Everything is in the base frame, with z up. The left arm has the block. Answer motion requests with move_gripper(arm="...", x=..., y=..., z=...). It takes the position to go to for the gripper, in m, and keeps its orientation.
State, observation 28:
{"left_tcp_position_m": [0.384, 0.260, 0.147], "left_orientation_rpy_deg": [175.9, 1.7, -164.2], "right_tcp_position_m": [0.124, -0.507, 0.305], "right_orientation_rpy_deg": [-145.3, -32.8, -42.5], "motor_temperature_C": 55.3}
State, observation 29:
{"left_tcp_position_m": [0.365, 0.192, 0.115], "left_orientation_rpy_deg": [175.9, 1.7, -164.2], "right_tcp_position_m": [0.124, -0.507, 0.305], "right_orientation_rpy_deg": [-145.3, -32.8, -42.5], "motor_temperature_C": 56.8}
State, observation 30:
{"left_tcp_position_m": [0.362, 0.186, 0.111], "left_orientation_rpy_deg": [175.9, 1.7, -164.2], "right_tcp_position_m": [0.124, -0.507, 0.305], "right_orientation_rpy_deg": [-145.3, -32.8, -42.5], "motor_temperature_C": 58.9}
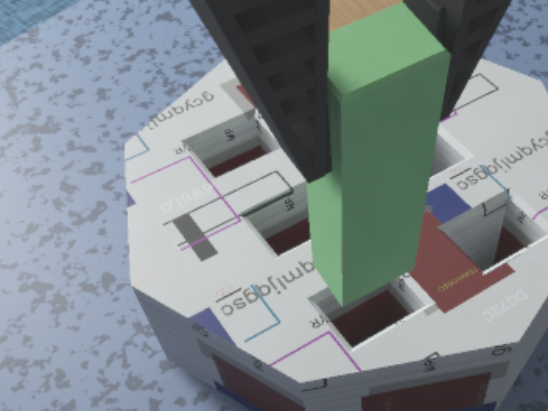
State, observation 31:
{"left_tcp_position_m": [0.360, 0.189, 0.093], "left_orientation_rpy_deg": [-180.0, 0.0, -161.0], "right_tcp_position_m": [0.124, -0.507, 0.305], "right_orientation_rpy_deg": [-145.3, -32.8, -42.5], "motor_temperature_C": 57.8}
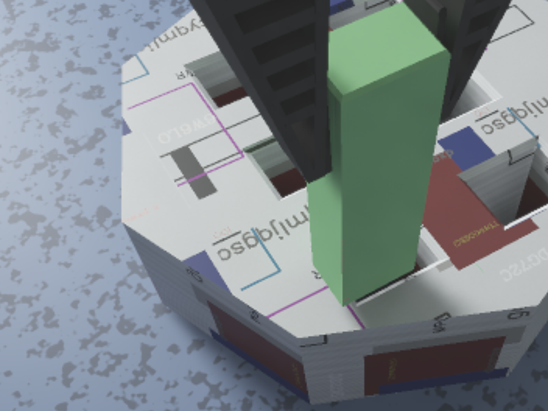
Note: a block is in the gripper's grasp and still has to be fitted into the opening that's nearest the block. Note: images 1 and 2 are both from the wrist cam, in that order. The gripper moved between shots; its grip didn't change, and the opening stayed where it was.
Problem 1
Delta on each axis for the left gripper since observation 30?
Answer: [-0.002, 0.003, -0.018]
